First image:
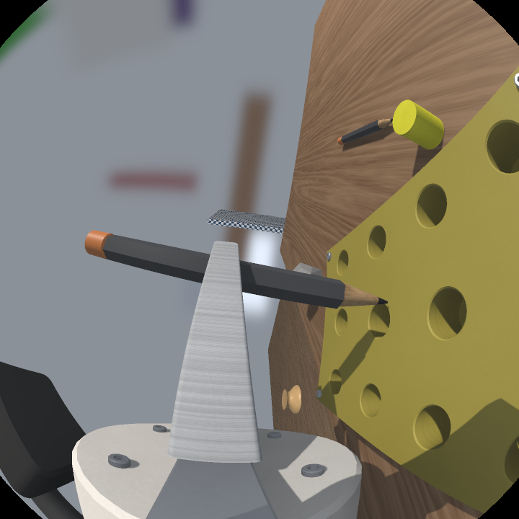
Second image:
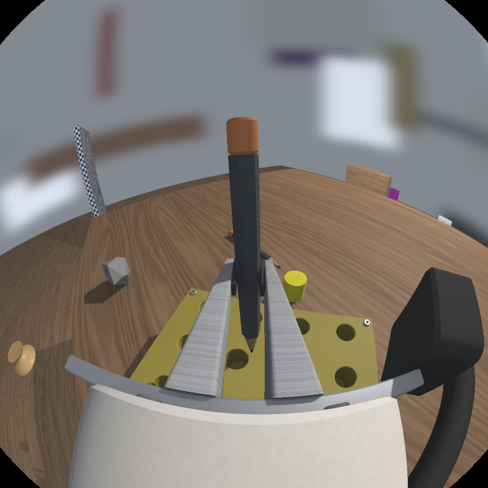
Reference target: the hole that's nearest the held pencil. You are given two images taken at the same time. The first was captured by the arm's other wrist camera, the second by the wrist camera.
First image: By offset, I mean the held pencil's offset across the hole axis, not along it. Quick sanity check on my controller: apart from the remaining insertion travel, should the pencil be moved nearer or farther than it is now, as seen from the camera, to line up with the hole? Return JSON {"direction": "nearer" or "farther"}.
{"direction": "farther"}
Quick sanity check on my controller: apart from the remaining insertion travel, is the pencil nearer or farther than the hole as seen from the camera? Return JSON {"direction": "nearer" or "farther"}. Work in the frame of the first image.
{"direction": "nearer"}
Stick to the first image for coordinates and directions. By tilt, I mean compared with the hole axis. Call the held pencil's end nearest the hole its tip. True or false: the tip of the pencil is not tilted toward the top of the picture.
True
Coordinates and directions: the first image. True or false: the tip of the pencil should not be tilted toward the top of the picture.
False
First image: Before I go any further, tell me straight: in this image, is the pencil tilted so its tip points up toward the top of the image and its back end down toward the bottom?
No
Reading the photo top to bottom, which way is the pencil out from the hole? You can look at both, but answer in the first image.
Toward the top
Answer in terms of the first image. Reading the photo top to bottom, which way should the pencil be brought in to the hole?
Toward the bottom
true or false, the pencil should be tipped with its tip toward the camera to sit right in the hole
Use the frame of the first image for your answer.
false
